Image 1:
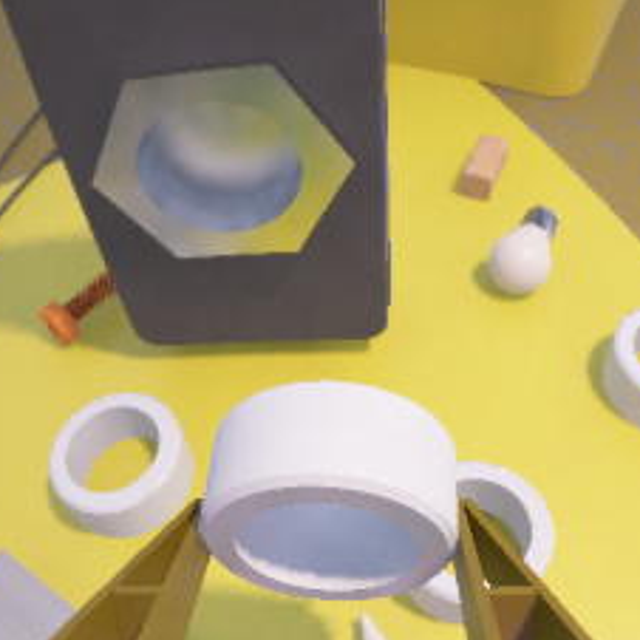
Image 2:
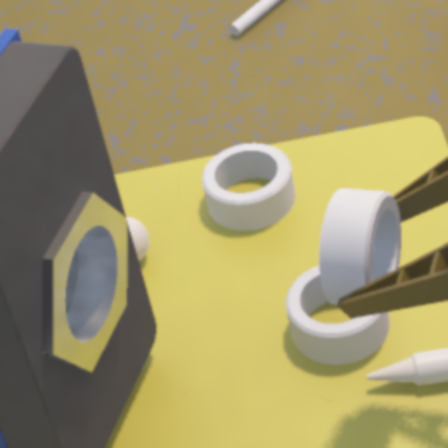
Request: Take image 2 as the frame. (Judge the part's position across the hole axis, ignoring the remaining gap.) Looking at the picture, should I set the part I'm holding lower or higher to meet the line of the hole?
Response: lower
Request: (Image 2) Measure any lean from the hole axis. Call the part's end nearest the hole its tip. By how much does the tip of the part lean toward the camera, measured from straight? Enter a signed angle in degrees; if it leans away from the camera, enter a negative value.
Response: -4°
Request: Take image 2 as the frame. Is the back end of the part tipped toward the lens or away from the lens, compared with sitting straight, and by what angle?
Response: Toward the lens, 4°
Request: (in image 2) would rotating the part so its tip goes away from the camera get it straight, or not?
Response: no
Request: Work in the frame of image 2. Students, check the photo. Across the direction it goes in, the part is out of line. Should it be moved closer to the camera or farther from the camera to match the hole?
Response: Closer
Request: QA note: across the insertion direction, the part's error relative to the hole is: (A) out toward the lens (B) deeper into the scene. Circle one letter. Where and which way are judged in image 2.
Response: B
